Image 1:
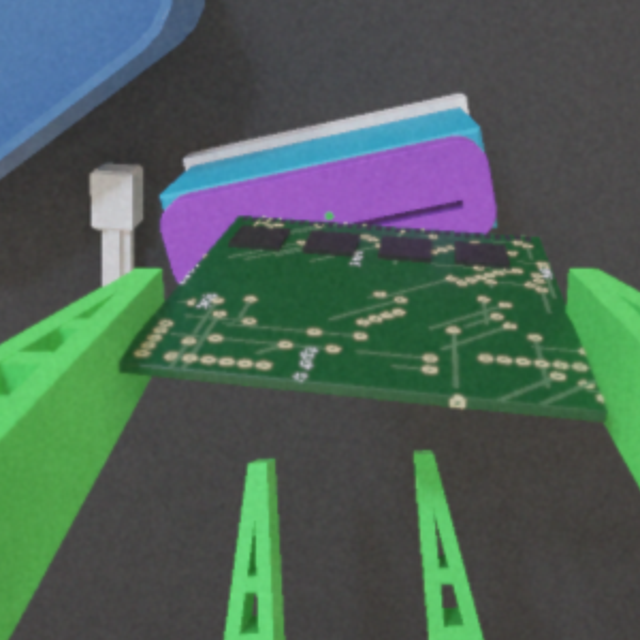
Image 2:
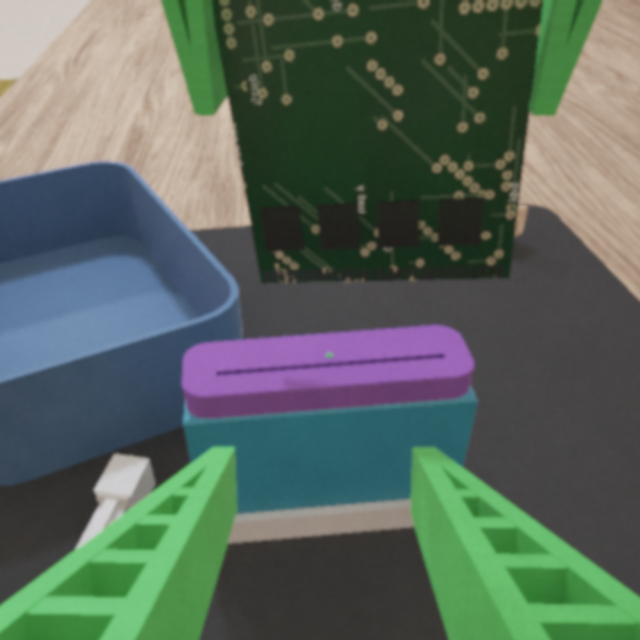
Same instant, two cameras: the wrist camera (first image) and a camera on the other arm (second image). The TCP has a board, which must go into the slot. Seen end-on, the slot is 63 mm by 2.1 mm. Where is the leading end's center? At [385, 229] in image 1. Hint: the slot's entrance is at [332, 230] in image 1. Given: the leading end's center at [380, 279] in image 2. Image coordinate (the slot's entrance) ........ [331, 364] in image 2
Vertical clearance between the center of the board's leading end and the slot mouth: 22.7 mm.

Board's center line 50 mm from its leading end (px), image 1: [363, 327]
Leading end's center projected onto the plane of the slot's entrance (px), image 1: [382, 203]
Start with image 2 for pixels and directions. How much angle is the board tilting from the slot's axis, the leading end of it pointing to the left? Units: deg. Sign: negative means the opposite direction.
-6
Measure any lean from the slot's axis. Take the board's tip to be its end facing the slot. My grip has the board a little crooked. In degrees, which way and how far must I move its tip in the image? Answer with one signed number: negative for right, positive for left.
6°
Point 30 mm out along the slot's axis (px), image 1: [328, 271]
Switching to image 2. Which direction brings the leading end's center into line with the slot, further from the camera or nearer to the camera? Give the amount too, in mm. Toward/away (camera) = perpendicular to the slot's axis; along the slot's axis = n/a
Nearer, 6.6 mm
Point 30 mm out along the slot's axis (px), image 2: [333, 265]
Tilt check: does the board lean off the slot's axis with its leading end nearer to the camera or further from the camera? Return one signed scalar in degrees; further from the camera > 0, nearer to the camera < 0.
1
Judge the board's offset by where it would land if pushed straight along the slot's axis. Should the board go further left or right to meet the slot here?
left
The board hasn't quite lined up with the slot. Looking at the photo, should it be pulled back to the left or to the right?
It should be pulled back to the left.
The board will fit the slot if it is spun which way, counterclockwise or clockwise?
counterclockwise
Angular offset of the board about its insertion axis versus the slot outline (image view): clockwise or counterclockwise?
clockwise
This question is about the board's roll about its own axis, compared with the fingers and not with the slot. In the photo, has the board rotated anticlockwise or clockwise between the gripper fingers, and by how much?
It has rotated 3° clockwise between the fingers.
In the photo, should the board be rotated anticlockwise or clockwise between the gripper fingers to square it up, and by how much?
It should be rotated 3° anticlockwise between the fingers.
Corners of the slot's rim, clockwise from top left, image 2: [218, 371], [441, 353], [443, 358], [218, 375]
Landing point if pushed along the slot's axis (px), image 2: [374, 351]
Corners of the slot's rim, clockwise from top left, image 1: [207, 252], [460, 200], [462, 208], [209, 260]
